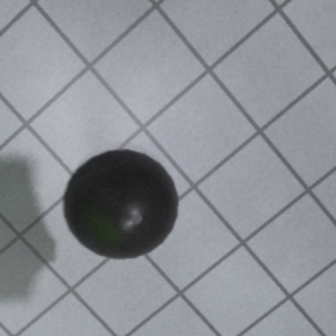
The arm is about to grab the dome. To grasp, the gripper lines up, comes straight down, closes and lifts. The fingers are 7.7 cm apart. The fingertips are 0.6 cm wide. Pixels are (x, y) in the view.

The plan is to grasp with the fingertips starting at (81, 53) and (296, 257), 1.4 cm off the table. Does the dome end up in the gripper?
No
